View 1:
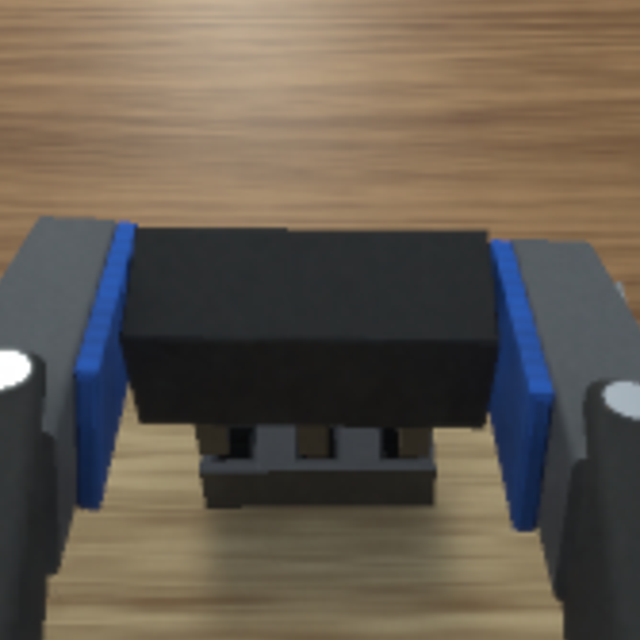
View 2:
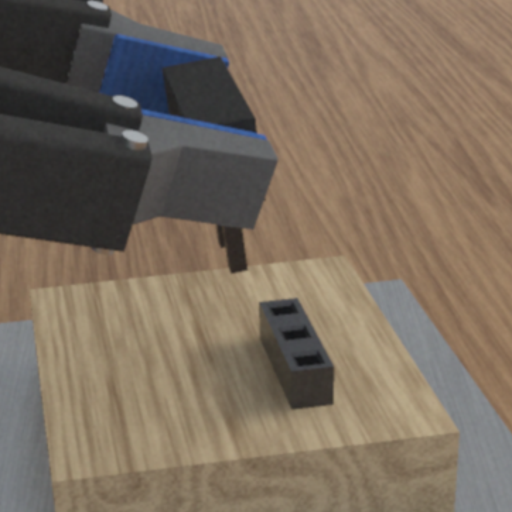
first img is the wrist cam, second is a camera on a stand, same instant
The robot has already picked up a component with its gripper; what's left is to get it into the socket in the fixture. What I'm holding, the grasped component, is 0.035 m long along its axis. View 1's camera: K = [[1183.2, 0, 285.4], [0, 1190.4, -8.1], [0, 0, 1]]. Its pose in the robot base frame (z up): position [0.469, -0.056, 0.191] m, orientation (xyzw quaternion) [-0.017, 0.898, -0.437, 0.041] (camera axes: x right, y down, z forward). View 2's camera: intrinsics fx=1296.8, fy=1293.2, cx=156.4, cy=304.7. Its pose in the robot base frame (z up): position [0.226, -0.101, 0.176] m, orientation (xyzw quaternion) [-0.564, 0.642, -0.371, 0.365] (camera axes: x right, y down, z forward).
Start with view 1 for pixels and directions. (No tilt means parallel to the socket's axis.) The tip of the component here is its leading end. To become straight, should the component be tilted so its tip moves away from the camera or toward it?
It should be tilted so its tip moves toward the camera.

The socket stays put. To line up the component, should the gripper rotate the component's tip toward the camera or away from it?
Rotate the tip 6° toward the camera.

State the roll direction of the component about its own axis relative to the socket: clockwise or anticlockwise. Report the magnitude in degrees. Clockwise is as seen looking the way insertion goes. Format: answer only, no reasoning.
Clockwise, 1°

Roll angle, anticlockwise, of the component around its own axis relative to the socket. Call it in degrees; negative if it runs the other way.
-1
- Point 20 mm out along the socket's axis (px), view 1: x=310, y=356
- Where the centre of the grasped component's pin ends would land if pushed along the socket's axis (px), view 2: x=230, y=341
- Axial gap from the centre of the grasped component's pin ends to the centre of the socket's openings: 24.2 mm
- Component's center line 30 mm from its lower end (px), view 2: x=209, y=114
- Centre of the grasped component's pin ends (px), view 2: x=227, y=243
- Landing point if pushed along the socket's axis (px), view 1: x=321, y=542
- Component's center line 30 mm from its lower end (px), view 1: x=310, y=309
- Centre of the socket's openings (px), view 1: x=317, y=440

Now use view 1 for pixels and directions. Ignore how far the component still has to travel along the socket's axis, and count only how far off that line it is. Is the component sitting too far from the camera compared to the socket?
No

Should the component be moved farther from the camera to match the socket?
Yes
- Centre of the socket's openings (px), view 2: x=294, y=332
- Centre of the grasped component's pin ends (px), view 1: x=313, y=441
